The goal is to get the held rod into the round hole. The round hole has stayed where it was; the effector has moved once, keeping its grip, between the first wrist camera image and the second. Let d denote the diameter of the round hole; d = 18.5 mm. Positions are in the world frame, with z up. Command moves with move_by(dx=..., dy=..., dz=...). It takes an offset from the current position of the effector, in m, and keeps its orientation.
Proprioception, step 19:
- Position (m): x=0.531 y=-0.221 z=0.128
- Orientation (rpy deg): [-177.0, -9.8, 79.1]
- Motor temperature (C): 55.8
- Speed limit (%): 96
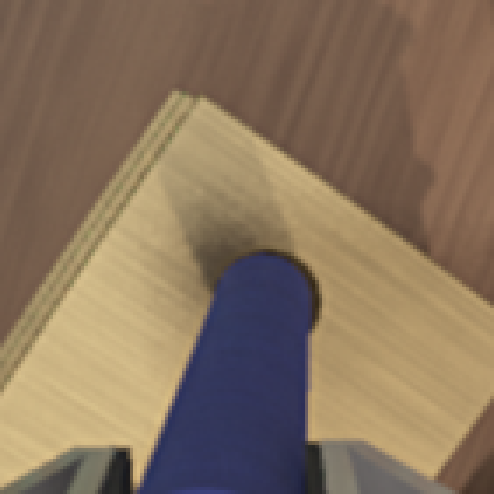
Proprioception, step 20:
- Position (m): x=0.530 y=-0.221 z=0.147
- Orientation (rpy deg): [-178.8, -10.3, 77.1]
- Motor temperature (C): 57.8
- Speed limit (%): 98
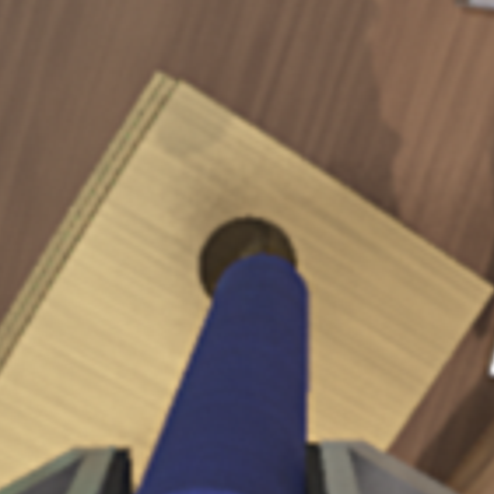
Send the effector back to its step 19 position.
move_by(dx=0.001, dy=0.000, dz=-0.019)
